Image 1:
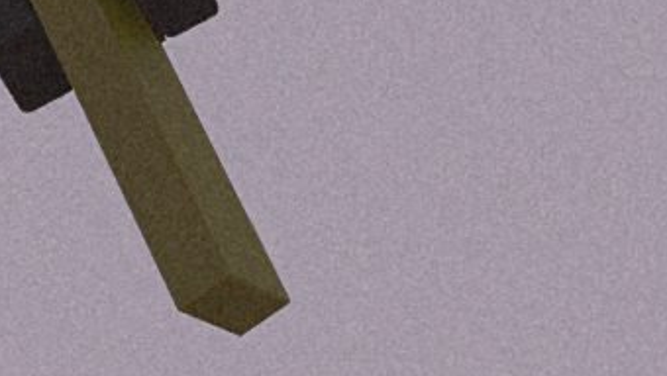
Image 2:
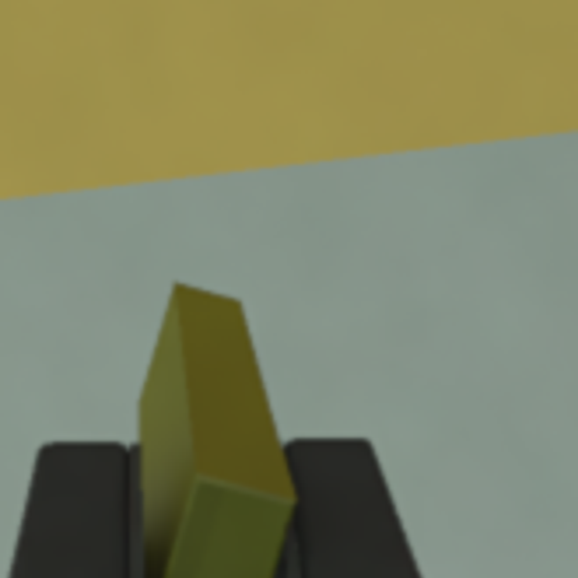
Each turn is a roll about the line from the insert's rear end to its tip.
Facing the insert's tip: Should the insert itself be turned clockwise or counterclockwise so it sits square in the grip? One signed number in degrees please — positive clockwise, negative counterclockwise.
17
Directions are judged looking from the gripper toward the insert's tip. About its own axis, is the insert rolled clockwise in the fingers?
yes
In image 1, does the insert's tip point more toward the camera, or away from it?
toward
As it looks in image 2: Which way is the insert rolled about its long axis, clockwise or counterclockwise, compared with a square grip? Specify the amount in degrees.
clockwise, 17°
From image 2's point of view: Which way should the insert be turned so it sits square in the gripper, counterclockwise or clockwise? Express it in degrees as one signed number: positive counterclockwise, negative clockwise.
17
